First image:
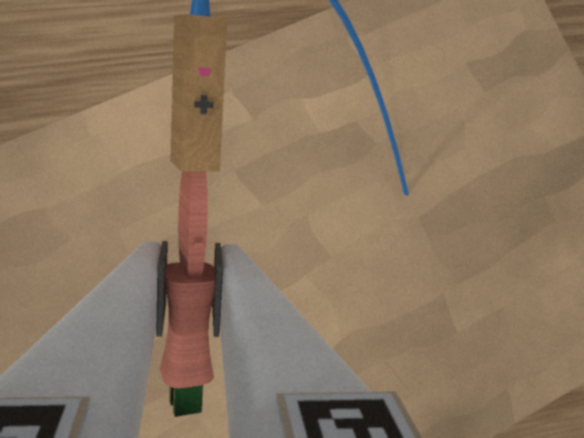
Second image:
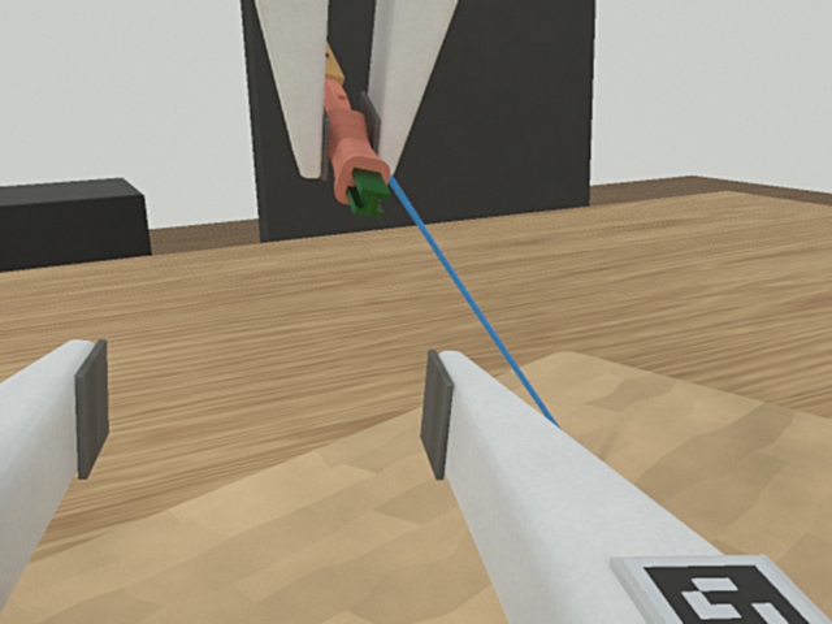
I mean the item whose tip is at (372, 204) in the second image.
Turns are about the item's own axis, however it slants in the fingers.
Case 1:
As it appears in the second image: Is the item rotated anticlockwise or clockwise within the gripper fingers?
Clockwise

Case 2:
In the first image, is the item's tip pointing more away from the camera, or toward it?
Away

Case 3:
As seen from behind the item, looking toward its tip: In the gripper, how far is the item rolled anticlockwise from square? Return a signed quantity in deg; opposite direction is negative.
14

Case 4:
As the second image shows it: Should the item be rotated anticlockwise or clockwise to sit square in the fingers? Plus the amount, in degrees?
Anticlockwise, 14°
